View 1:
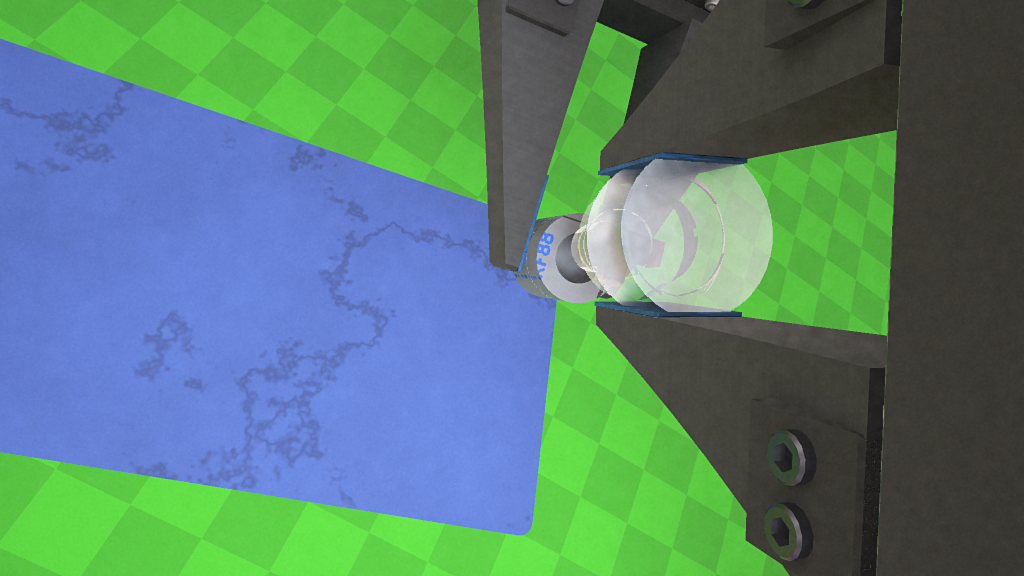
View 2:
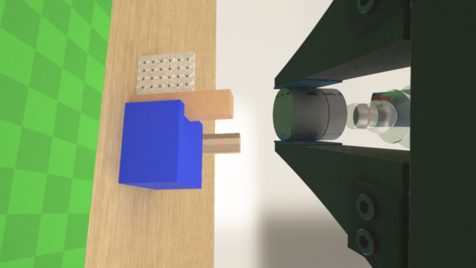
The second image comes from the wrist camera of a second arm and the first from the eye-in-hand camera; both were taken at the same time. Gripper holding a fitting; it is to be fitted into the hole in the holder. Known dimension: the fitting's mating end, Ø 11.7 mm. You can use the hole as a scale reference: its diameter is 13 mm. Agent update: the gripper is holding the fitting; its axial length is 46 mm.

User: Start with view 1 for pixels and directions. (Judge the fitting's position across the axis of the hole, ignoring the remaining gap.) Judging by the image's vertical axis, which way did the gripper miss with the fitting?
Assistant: Up
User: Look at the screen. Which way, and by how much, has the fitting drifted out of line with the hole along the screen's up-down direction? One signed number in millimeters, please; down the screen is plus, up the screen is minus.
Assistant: -2.6 mm
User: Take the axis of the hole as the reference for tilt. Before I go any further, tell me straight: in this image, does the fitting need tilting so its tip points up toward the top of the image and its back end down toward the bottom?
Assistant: Yes
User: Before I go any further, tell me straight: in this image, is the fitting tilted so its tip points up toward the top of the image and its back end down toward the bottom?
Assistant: No
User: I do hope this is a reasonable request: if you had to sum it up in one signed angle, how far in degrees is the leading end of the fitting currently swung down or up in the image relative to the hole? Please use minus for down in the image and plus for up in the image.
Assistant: -3°
